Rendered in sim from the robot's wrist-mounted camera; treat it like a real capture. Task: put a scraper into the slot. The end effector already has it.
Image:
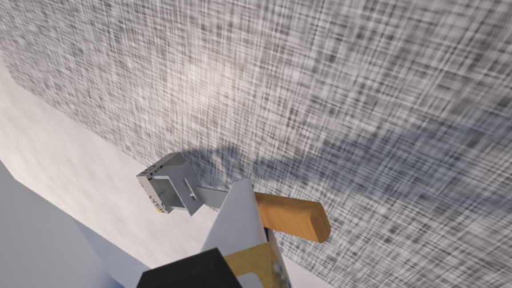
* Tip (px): (196, 194)
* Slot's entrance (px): (189, 189)
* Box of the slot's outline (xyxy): [181, 177, 196, 201]
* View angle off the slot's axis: 37 degrees
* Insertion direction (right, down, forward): [-0.77, 0.08, 0.63]
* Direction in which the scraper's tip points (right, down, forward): [-0.71, 0.02, 0.70]
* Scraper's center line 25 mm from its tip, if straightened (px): (218, 196)
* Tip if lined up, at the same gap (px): (197, 190)
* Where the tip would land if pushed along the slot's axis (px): (188, 193)
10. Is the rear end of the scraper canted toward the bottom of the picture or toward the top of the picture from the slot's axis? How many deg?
5 degrees down
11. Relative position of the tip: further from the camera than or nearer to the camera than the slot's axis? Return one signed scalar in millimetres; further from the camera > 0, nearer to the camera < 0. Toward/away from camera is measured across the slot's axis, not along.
-1.0
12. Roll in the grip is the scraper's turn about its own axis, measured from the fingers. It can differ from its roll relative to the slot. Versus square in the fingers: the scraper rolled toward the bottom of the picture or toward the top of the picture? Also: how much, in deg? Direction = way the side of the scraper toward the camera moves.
0 degrees
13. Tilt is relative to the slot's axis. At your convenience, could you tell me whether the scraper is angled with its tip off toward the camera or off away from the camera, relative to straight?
Away
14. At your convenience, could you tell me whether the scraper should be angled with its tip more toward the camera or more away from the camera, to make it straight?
Toward
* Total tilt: 7 degrees
